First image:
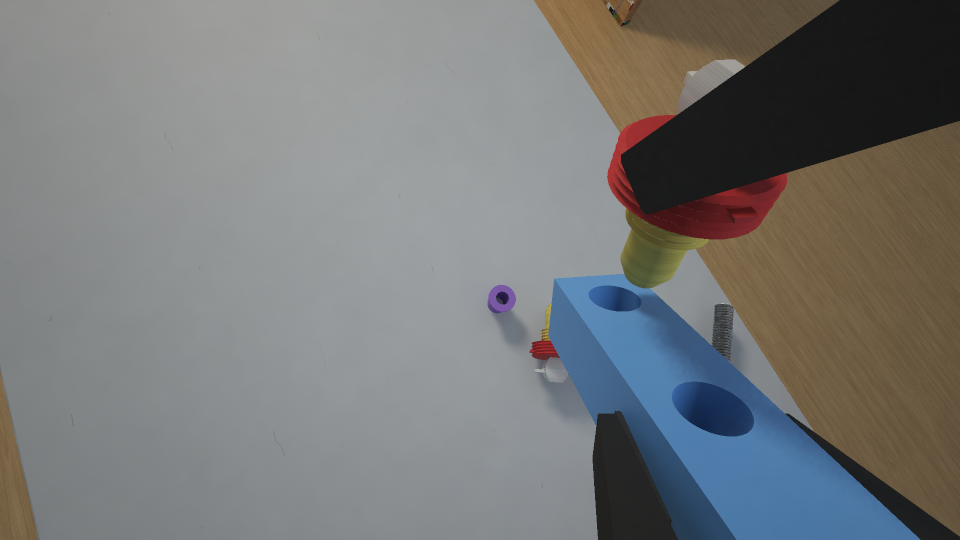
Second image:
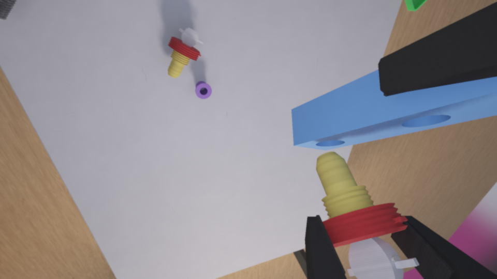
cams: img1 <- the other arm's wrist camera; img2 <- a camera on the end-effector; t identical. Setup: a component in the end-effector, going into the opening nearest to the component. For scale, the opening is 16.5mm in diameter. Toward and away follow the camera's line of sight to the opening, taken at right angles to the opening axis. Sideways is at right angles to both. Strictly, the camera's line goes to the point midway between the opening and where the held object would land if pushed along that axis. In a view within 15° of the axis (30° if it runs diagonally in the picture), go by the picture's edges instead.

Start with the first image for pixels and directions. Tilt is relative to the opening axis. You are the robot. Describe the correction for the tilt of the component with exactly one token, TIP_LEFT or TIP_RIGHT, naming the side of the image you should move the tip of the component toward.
TIP_RIGHT
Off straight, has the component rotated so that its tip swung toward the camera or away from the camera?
Away from the camera
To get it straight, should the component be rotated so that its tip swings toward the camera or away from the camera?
Toward the camera
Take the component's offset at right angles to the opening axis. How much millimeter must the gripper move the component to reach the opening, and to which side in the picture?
6.7 mm to the left
